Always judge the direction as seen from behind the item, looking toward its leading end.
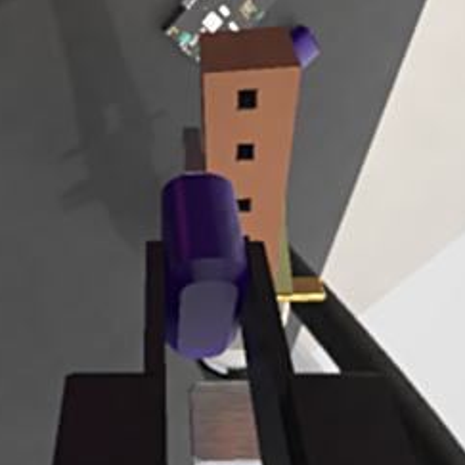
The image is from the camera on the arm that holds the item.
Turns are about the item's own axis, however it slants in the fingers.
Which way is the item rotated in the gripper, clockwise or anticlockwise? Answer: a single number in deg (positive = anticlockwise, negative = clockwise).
0
